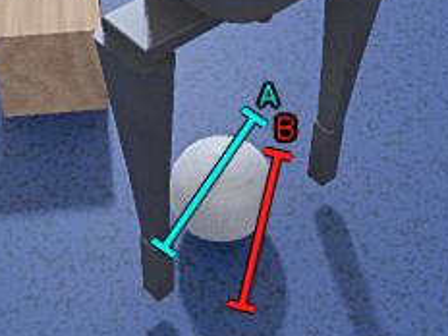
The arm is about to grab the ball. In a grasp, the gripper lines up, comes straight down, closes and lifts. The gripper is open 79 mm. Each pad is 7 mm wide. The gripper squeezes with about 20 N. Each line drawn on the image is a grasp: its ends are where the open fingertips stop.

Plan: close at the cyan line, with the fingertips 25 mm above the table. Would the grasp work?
Yes
